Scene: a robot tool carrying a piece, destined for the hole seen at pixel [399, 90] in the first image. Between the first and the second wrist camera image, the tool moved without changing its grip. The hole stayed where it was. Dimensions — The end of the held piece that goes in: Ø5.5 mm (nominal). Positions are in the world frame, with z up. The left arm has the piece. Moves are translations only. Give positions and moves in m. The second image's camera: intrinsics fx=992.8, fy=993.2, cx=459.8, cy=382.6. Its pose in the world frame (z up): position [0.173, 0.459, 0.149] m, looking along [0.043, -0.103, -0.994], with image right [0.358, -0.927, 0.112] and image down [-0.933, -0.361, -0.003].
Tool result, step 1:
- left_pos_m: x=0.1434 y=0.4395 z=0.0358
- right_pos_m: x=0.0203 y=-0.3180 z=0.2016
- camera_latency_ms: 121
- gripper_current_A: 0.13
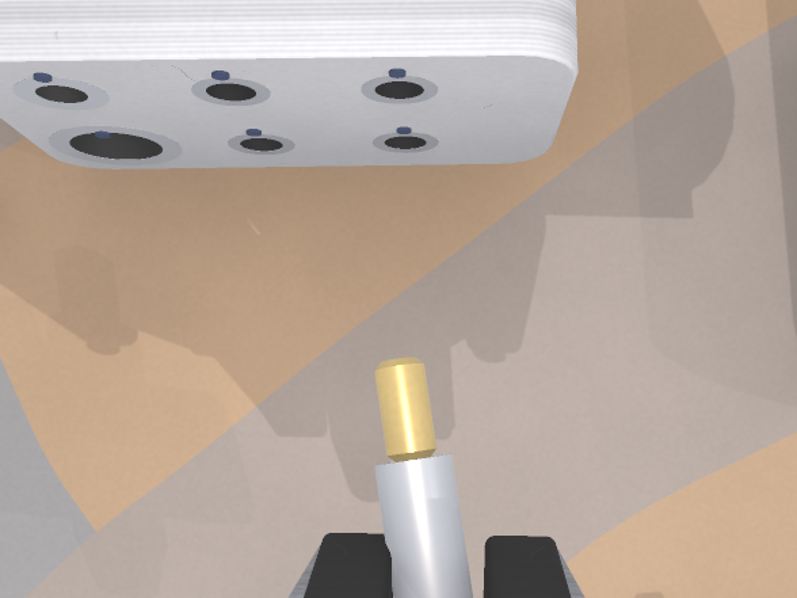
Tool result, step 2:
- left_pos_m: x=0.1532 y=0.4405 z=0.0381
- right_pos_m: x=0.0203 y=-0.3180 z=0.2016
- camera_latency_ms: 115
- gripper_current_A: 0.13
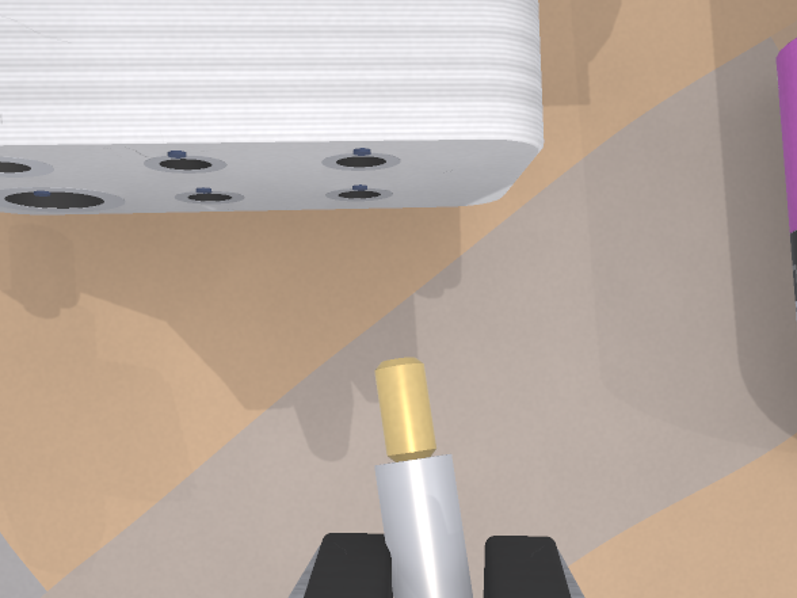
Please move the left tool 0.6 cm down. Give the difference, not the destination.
x=0.0000 y=0.0000 z=-0.0060
